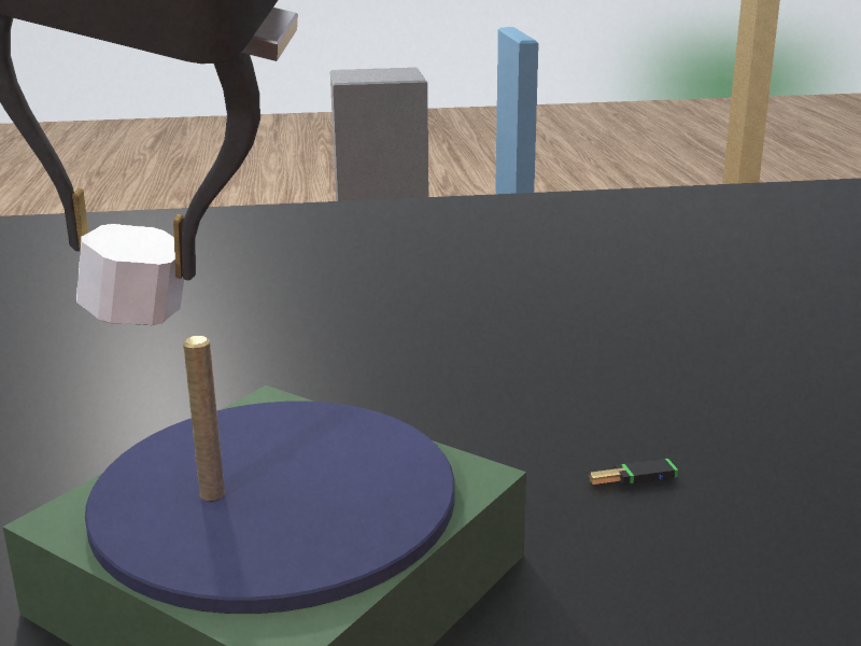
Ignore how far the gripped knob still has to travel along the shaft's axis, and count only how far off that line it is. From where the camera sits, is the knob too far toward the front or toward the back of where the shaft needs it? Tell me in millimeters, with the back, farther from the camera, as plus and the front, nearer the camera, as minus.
+25 mm
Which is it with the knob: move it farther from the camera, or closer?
Move it closer to the camera, 25 mm.
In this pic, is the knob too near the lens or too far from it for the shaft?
Too far
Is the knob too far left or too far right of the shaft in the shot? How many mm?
Left, 21 mm
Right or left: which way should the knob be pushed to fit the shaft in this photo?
It should be pushed to the right.
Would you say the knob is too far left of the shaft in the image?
Yes
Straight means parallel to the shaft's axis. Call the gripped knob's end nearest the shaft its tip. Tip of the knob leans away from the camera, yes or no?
Yes
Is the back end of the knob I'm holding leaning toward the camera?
Yes.
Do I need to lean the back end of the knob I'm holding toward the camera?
No.
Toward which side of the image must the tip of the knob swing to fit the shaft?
Right
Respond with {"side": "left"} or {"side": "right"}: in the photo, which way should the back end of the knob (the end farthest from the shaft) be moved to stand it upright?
{"side": "left"}
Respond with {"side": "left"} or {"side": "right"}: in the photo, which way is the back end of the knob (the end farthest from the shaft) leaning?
{"side": "right"}
